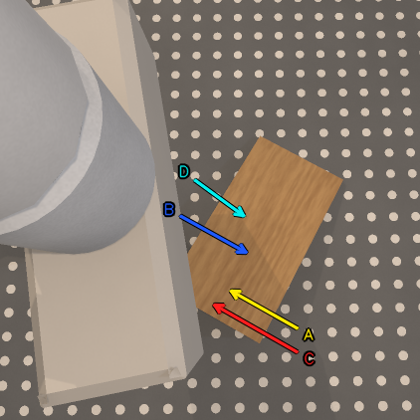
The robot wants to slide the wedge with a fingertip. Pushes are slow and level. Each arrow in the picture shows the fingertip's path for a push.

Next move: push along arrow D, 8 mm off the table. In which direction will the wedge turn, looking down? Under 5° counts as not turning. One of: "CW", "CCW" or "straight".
CW

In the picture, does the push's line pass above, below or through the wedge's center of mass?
Above it
